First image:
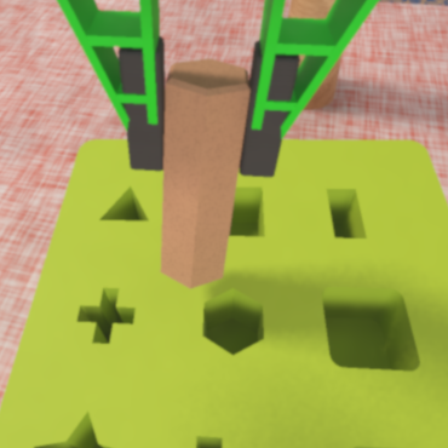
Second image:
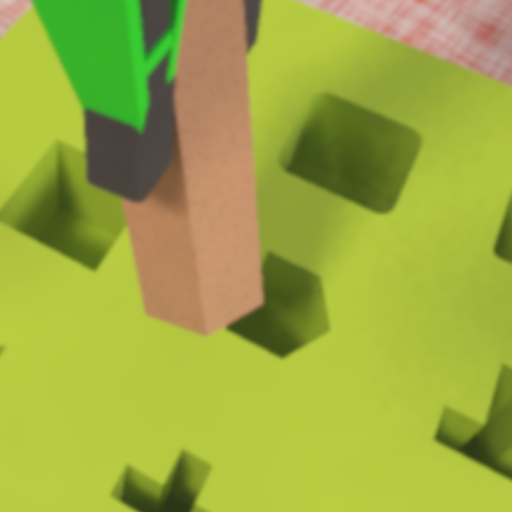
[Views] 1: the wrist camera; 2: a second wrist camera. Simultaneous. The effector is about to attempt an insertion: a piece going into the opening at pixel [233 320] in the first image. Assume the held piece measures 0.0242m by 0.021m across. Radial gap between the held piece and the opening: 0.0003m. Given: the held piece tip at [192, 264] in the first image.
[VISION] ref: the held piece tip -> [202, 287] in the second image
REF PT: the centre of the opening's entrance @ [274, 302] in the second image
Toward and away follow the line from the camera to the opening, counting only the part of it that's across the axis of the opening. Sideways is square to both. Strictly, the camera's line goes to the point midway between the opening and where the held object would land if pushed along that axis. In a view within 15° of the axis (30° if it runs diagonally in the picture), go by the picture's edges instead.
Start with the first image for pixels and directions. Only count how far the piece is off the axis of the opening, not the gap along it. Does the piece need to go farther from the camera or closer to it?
Closer to the camera, by 13.1 mm.
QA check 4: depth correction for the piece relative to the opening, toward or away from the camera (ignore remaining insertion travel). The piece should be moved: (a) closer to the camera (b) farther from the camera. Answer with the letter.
a
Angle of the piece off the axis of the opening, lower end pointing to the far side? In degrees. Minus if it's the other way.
-16
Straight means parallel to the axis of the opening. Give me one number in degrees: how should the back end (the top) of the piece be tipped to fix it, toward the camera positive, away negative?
+16°
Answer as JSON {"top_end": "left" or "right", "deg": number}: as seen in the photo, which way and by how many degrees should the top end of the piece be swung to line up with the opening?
{"top_end": "left", "deg": 7}
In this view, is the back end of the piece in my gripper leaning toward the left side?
No
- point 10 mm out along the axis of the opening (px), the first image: [233, 308]
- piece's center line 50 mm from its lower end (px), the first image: [203, 139]
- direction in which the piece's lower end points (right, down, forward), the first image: [-0.05, 0.82, 0.58]
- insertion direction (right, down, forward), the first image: [0.07, 0.63, 0.77]
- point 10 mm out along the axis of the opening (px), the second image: [284, 278]
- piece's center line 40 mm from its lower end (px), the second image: [179, 116]
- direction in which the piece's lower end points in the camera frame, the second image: [0.13, 0.77, 0.62]
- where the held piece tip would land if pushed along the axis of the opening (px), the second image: [191, 330]
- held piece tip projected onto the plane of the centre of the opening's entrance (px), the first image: [195, 287]
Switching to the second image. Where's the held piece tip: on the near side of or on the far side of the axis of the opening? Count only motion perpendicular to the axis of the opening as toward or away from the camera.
near side
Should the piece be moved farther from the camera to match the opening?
Yes
